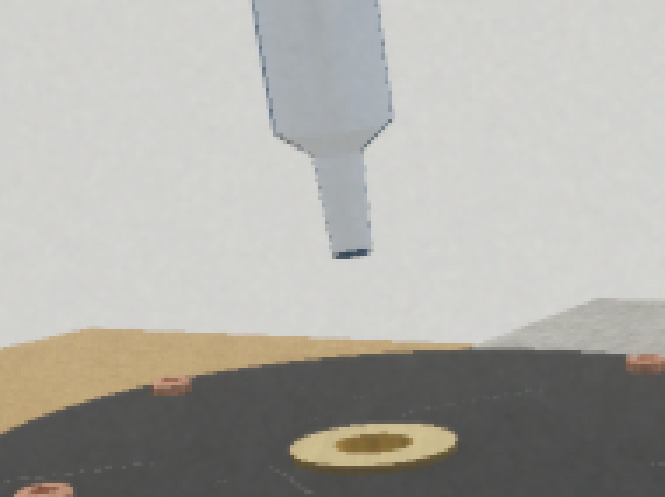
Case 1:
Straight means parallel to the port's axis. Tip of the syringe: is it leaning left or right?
Right.
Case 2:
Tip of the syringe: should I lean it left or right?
Left.
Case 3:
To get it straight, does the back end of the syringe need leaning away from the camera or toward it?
Away from the camera
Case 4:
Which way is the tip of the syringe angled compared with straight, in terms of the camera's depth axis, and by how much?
Away from the camera, 6°
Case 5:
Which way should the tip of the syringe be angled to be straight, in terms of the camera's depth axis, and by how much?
Toward the camera, 6°
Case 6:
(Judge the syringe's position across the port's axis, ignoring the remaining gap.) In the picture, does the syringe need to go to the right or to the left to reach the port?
It needs to go to the right.
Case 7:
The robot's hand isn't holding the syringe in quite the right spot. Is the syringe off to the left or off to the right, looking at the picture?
It's off to the left.
